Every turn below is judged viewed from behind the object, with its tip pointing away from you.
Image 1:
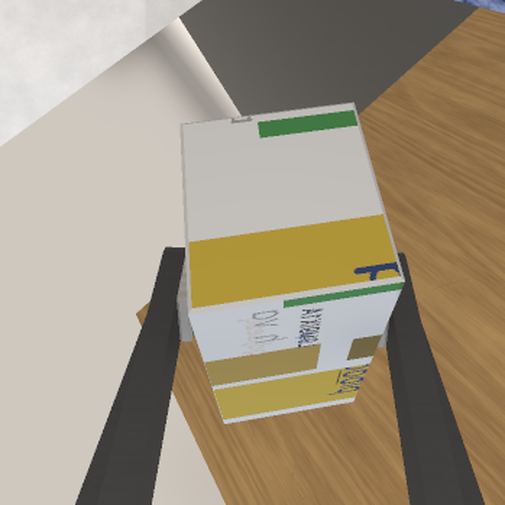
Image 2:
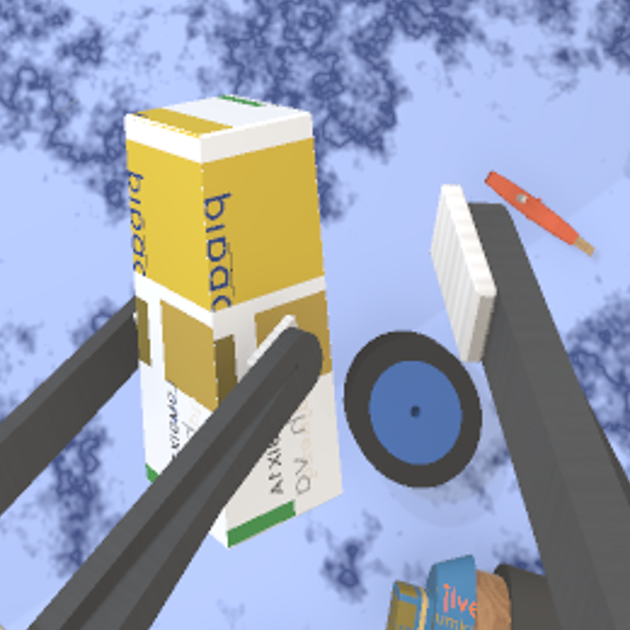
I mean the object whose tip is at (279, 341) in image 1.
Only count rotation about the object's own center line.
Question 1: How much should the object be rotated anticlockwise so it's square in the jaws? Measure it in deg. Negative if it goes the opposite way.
-10
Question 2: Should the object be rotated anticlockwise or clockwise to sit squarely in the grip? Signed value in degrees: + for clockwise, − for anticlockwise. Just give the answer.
10
